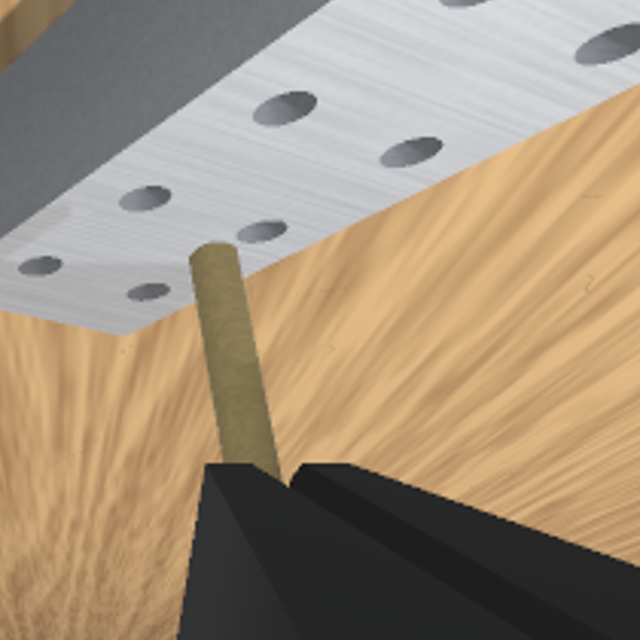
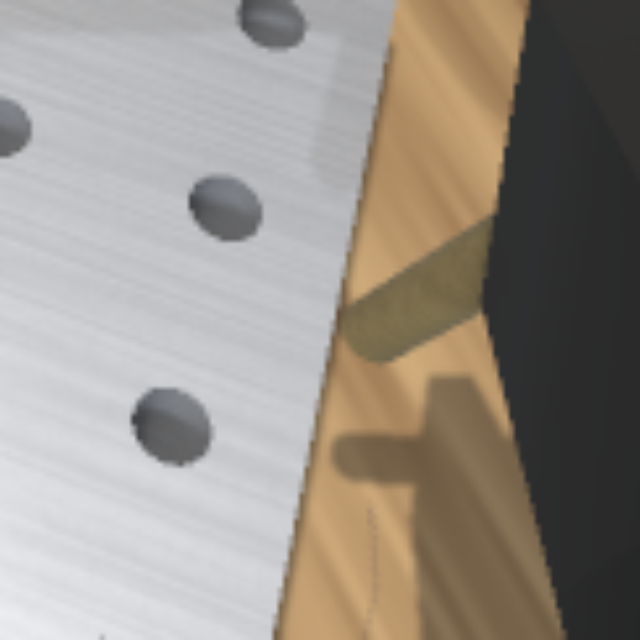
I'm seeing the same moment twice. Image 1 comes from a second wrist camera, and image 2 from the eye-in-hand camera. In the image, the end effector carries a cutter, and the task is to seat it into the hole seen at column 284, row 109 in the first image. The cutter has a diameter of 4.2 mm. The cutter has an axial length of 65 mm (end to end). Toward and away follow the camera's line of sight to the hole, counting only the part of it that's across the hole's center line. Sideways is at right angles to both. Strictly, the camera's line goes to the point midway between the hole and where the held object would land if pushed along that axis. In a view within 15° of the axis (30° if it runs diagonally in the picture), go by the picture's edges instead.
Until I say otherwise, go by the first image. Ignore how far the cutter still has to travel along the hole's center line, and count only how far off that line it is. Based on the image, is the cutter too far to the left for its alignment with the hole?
Yes
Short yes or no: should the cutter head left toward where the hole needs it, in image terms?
No
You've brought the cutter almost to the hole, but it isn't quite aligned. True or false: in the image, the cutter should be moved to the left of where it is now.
False
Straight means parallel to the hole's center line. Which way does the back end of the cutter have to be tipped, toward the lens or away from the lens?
Away from the lens
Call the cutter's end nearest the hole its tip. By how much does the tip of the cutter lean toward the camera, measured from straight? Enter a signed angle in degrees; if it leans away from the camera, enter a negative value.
-8°
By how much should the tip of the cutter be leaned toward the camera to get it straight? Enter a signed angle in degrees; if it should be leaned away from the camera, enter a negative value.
8°
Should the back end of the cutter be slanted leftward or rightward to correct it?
It should be slanted leftward.
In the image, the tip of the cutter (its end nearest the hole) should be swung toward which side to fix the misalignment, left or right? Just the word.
right
